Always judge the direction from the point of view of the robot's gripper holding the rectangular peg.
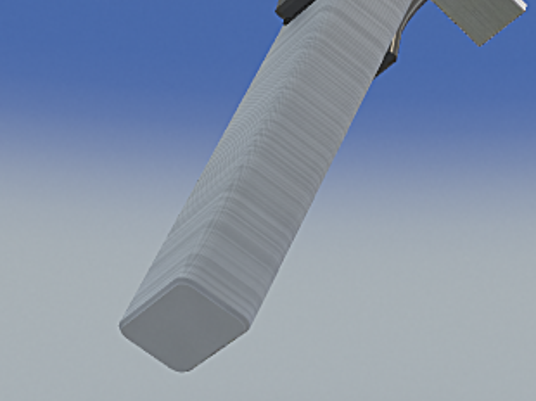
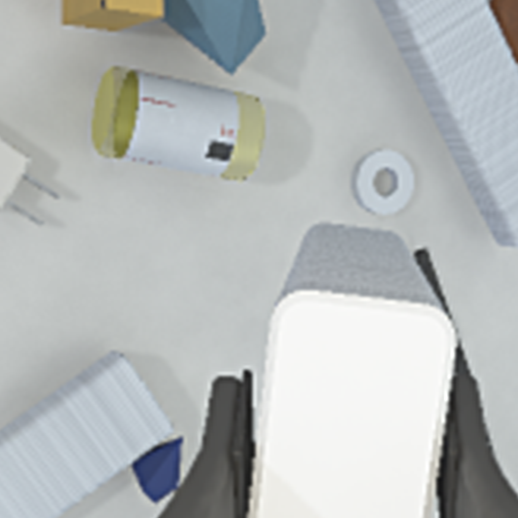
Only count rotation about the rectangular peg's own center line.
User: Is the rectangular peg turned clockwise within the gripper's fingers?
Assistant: yes
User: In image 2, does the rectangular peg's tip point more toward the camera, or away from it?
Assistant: away
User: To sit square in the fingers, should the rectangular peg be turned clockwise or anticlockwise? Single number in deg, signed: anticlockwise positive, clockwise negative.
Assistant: 7
